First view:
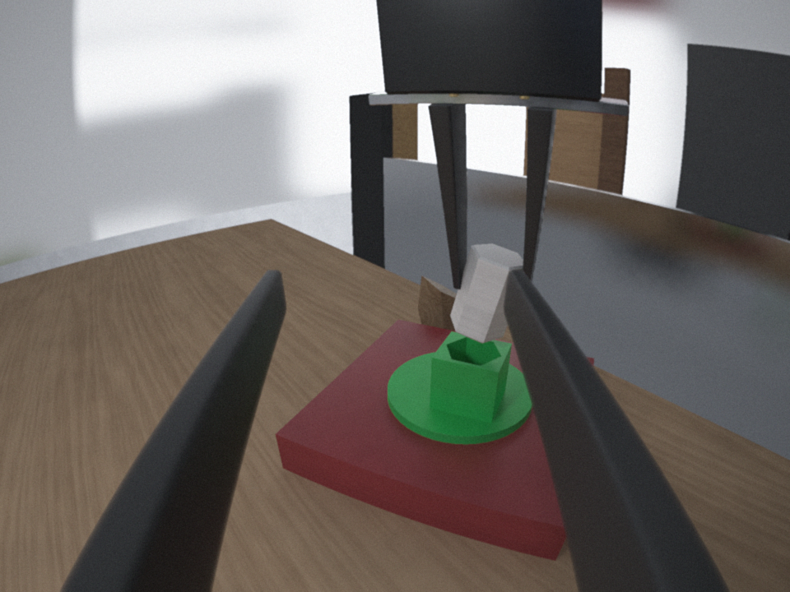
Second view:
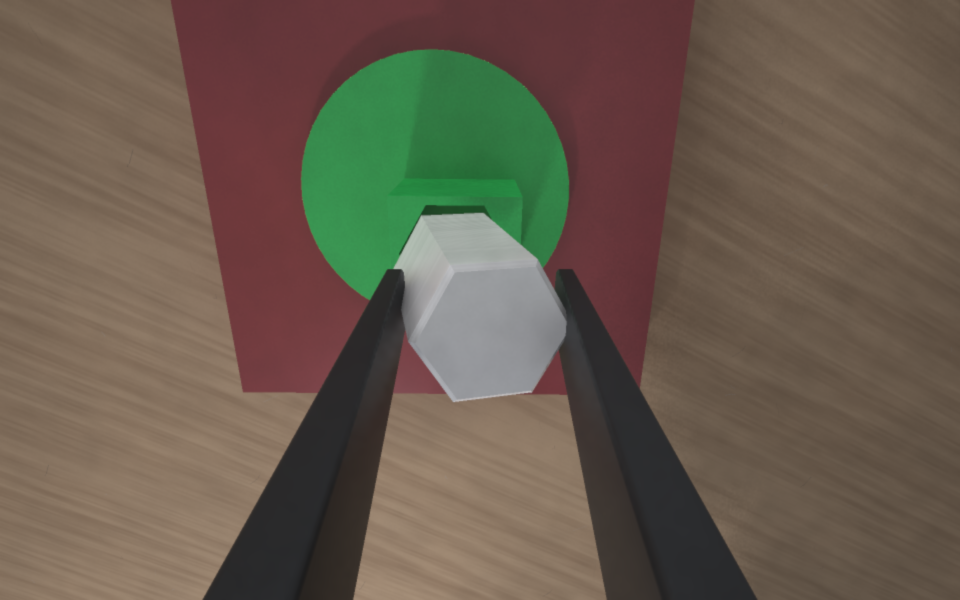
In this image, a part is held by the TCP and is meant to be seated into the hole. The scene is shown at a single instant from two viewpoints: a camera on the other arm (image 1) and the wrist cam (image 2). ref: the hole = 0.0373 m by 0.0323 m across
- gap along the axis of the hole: 15.7 mm
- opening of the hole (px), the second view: (455, 254)
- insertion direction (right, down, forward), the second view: [0.00, -0.36, 0.93]
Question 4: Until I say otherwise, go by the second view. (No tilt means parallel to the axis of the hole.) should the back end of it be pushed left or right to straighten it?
left
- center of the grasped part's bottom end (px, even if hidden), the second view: (452, 265)
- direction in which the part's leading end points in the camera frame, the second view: [-0.22, -0.35, 0.91]
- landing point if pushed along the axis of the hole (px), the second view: (455, 250)
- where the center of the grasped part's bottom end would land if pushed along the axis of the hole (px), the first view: (474, 349)
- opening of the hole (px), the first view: (473, 350)
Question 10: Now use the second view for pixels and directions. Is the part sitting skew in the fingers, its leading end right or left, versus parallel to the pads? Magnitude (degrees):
13 degrees left
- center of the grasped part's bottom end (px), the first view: (475, 327)
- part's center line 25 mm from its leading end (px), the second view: (469, 293)
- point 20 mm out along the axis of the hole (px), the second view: (452, 273)
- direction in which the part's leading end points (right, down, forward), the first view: [-0.20, 0.86, 0.47]
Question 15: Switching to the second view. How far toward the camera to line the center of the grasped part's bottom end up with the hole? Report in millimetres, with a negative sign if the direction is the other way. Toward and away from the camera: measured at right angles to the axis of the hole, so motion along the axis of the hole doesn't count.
-1.2
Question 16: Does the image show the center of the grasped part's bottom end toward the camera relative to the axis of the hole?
yes
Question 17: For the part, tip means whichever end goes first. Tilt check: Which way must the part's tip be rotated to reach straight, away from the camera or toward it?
The tip must be rotated 2° toward the camera.
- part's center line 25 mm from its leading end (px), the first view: (487, 293)
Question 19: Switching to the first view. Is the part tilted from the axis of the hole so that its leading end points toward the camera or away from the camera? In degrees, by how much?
3 degrees away
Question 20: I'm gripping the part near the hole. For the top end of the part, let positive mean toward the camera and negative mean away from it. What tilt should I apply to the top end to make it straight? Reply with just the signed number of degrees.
-3
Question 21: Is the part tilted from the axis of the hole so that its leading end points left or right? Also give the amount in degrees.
12 degrees left
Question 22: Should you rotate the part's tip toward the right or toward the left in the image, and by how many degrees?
Toward the right, 12°
